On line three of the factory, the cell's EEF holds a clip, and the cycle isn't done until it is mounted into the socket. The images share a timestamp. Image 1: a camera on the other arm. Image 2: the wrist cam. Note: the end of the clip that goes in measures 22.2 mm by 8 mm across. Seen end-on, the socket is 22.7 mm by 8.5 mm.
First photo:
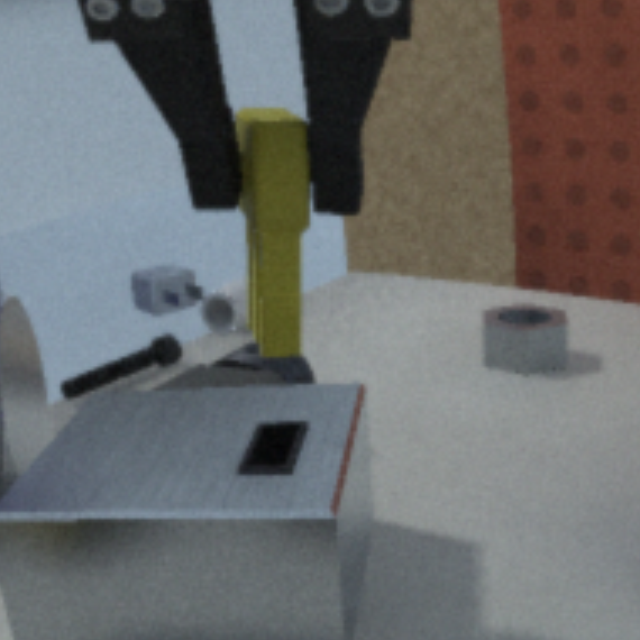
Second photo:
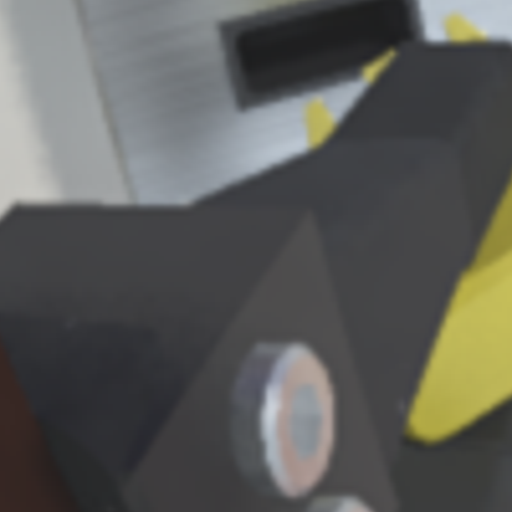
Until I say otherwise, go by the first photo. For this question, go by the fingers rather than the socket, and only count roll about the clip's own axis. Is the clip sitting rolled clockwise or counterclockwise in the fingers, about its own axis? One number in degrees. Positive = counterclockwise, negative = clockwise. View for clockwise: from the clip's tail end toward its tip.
20.1

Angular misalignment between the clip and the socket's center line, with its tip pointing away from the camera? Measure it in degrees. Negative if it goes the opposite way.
2.4

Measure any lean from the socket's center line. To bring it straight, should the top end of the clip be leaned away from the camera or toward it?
Lean it 2.4 degrees away from the camera.

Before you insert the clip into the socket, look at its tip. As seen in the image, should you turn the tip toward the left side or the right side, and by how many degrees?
The right side, 5.5 degrees

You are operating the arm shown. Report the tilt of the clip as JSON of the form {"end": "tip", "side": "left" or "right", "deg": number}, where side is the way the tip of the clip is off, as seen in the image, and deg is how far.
{"end": "tip", "side": "left", "deg": 5.5}

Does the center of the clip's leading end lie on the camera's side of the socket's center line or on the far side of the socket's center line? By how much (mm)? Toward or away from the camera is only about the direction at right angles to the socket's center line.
4.3 mm to the far side

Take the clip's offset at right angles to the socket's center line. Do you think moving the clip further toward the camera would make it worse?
No

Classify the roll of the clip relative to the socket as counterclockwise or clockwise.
counterclockwise

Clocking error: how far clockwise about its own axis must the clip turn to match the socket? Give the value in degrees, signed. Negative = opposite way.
19.0

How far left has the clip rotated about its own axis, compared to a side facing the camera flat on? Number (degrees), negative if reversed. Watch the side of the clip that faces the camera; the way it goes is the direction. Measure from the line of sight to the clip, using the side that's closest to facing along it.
-9.8
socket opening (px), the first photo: (274, 444)
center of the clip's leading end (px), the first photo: (273, 340)
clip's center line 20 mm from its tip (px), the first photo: (272, 249)
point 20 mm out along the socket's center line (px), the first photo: (264, 356)
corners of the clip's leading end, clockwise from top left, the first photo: (247, 327), (283, 325), (301, 355), (262, 357)
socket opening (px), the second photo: (326, 43)
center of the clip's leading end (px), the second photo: (397, 87)
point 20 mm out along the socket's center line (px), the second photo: (351, 82)
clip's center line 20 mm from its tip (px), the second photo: (439, 163)
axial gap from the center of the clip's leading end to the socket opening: 22.1 mm
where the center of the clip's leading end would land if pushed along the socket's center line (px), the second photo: (363, 43)
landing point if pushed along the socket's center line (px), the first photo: (283, 435)
